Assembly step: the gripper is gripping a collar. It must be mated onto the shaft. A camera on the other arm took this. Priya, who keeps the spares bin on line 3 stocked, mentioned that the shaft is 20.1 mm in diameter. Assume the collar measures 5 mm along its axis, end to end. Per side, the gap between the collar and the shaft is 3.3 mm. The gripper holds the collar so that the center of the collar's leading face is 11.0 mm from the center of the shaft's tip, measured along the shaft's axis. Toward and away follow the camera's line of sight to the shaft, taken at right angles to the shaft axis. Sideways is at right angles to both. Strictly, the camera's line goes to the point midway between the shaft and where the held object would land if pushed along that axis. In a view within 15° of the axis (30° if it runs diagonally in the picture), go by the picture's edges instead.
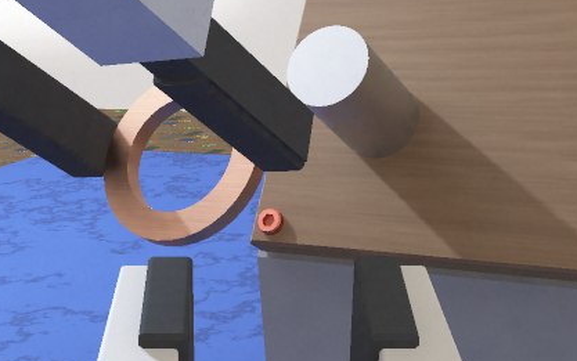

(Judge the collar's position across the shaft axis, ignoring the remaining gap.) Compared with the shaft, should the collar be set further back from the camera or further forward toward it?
Further forward
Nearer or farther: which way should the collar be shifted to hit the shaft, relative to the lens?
Nearer
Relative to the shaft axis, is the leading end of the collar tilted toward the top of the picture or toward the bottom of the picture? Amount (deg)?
0°
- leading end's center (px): [189, 160]
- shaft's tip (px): [326, 65]
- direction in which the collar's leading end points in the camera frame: [0.49, 0.43, 0.76]
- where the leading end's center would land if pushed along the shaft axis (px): [214, 178]
